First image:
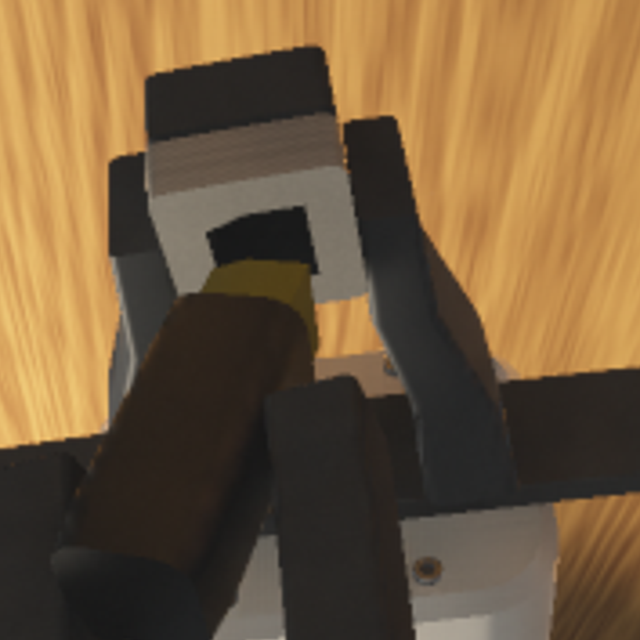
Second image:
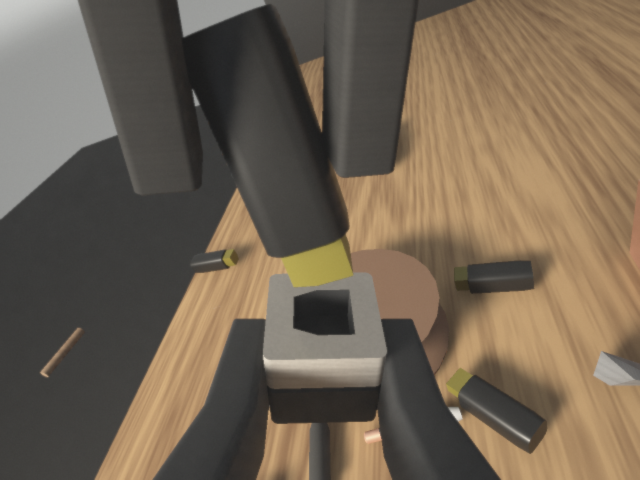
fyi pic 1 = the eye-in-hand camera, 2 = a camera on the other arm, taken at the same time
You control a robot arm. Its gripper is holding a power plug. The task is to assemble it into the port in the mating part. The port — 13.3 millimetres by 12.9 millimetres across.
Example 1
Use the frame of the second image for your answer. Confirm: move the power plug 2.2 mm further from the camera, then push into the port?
No. That move goes the wrong way. Swing the power plug's rear end 19.3° to the right and 10.5° nearer to the camera, pivoting on its tip. Move the power plug 2.2 mm nearer to the camera. Then guide it straight in.
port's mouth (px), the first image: [262, 248]
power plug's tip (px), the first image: [266, 299]
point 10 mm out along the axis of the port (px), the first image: [268, 307]
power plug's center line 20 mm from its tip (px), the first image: [215, 412]
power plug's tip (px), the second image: [323, 268]
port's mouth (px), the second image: [322, 311]
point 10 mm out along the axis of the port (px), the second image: [323, 277]
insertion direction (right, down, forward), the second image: [0.00, 0.79, 0.62]
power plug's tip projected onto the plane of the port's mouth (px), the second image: [322, 304]
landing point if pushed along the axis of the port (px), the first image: [259, 237]
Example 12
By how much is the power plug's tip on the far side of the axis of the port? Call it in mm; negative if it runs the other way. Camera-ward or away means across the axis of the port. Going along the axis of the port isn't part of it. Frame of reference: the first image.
-2.2
